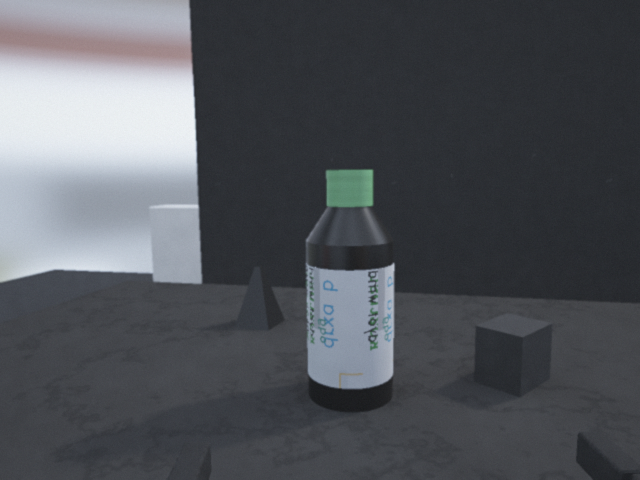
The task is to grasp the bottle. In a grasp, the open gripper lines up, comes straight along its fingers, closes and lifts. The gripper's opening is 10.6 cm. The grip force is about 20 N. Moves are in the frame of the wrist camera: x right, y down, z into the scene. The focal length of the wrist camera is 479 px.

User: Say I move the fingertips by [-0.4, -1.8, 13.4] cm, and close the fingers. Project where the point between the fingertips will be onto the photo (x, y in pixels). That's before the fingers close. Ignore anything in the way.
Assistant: [351, 315]

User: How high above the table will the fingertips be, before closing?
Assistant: 6.1 cm

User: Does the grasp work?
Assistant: No.
